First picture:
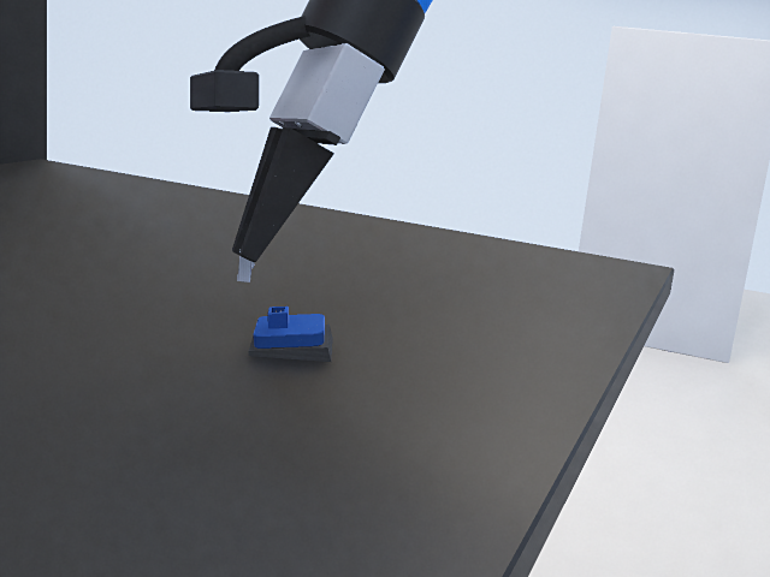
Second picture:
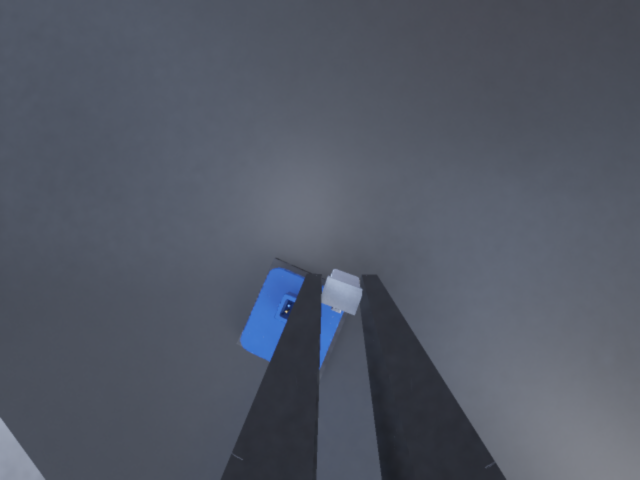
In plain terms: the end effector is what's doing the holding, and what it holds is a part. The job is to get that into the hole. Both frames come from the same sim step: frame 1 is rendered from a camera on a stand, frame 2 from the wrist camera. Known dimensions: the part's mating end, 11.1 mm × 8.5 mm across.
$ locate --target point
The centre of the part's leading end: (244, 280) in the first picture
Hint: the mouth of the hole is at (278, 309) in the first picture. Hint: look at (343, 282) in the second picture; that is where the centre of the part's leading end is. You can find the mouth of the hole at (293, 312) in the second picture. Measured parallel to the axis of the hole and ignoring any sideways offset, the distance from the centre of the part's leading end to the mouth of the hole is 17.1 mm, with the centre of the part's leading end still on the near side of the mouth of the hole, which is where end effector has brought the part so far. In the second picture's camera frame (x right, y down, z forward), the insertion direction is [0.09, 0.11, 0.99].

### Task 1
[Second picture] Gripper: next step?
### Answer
Swing the part's rear end 9.5 degrees up in the image, pivoting on its tip. Turn it 3.2 degrees clockwise, as seen from its rear end. Move the part 23.6 mm left and 14.8 mm down in the image. Then push it straight in.
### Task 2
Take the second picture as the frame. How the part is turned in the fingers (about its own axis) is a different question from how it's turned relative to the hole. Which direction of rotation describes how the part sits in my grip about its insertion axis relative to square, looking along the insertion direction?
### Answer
Clockwise
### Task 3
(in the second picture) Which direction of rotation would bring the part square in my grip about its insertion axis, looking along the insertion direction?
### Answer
Counterclockwise
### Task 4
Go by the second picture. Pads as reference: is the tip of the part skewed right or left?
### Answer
right
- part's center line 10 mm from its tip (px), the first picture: (245, 265)
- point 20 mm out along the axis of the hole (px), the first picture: (276, 280)
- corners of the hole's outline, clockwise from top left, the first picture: (272, 307), (285, 306), (284, 312), (270, 312)
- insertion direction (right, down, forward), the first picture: [0.03, 0.96, 0.27]
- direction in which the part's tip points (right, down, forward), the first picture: [-0.13, 0.97, 0.23]
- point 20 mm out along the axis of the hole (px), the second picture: (283, 320)
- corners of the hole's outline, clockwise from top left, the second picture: (286, 298), (308, 308), (300, 326), (278, 316)
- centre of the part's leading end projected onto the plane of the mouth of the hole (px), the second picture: (343, 280)
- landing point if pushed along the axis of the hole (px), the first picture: (245, 304)
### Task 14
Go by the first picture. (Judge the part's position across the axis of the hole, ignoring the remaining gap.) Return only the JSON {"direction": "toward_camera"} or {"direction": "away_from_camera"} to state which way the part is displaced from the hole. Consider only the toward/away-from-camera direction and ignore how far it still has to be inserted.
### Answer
{"direction": "away_from_camera"}
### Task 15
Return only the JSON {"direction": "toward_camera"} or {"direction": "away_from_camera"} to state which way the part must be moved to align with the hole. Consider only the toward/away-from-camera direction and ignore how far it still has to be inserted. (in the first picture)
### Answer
{"direction": "toward_camera"}
